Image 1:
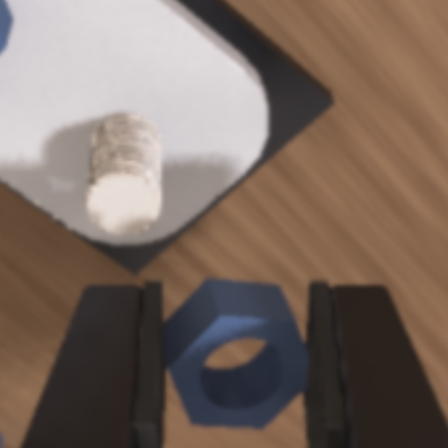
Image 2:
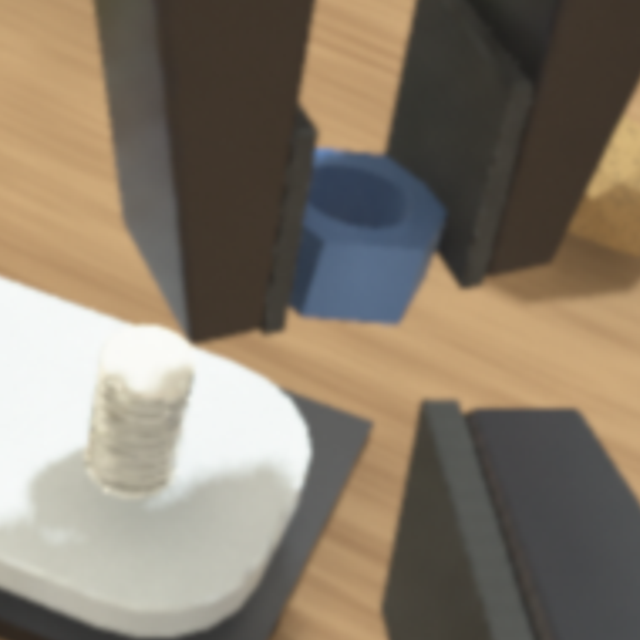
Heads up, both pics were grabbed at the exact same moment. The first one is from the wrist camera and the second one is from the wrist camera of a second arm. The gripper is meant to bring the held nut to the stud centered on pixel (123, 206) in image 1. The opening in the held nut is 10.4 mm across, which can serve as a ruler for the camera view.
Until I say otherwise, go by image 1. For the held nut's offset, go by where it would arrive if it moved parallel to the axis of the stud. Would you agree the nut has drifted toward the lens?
No
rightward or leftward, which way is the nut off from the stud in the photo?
rightward
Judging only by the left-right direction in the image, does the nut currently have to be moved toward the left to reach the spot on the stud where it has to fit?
Yes
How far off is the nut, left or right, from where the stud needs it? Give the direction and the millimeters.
13 mm right
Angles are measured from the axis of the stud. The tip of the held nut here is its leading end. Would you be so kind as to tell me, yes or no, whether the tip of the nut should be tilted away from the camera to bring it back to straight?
No
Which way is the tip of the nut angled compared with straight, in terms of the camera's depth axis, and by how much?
Away from the camera, 7°
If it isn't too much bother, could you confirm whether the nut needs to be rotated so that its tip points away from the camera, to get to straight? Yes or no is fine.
No
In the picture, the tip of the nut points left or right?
left
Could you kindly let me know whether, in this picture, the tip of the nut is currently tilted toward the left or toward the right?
The tip is tilted toward the left.
